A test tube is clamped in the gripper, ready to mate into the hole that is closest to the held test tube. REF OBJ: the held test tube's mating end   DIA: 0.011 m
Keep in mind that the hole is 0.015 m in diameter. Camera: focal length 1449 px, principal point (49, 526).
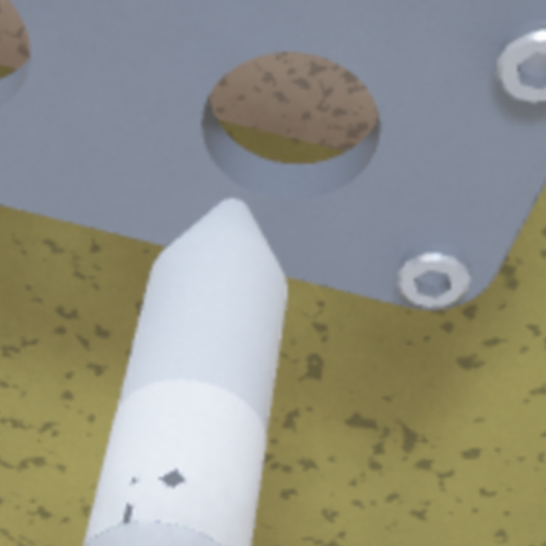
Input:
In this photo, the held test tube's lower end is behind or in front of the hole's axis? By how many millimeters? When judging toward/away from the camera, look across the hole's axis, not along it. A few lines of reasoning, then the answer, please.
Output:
Tip at (232, 212), hole at (289, 129)
Gap along the axis ≈ 7.0 mm
Pushed straight in, it lands at (242, 159)
Its miss has a component of 37.2 px away from the viewer
Scale that way ≈ 9.6 px/mm
Offset = 37.2 / 9.6 = 3.9 mm
Final answer: Behind, 3.9 mm

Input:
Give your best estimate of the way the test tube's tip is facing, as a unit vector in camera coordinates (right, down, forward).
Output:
[0.20, -0.75, 0.63]

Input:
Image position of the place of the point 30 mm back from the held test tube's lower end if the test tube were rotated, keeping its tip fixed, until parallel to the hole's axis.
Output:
(180, 484)
